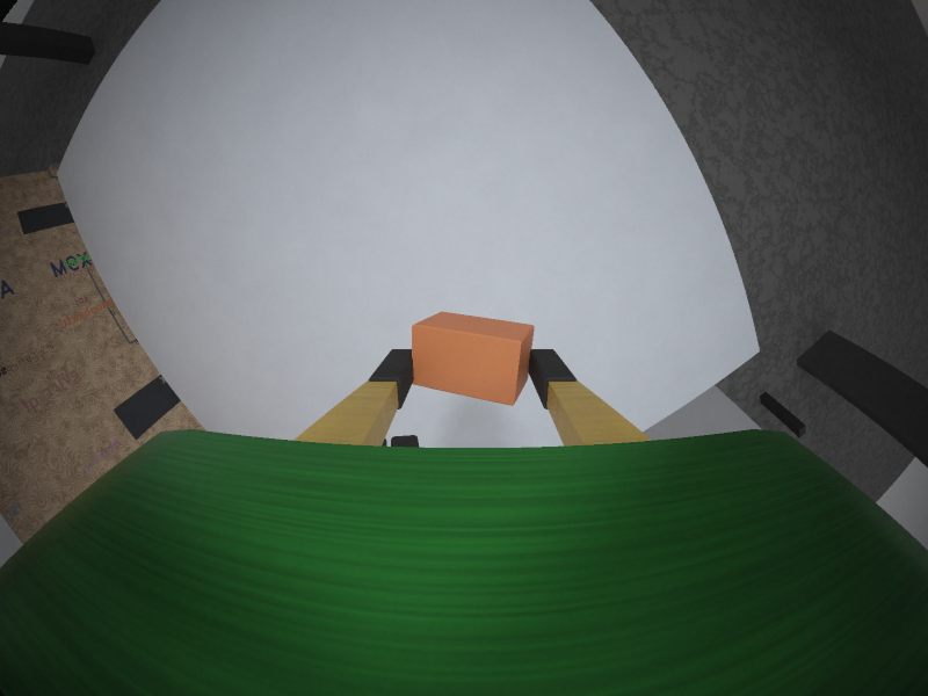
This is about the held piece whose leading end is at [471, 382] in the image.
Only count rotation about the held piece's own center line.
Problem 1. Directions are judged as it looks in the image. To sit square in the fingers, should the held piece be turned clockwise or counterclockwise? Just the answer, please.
counterclockwise
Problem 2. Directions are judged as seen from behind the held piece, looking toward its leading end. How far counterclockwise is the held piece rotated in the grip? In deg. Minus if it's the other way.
-19
